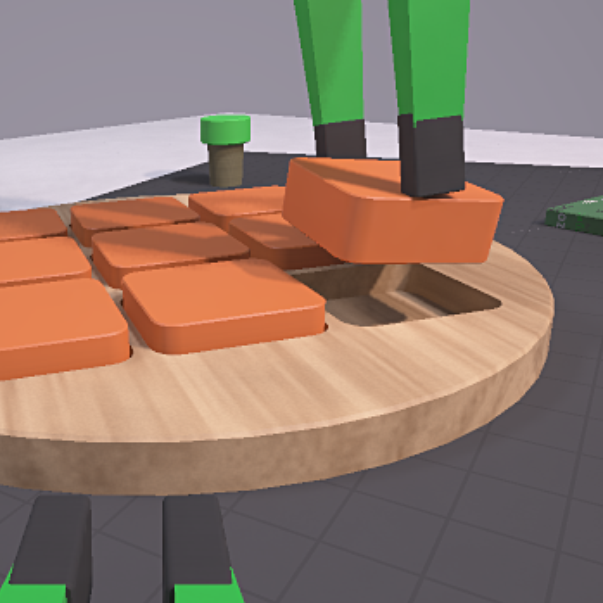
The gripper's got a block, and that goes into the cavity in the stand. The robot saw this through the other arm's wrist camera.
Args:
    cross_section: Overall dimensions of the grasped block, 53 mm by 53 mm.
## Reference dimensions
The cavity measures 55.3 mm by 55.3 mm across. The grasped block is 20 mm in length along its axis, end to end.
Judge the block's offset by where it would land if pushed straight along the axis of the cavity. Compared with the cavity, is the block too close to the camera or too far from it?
Too far

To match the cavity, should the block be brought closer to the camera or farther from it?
Closer

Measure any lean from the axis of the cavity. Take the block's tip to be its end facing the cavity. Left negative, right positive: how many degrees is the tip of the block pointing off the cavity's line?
-8.0°

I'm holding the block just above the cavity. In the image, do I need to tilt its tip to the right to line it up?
Yes

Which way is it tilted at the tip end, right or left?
left

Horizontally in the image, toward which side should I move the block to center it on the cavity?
The right.

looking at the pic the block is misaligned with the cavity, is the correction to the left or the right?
to the right

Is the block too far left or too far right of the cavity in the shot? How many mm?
Left, 3.7 mm
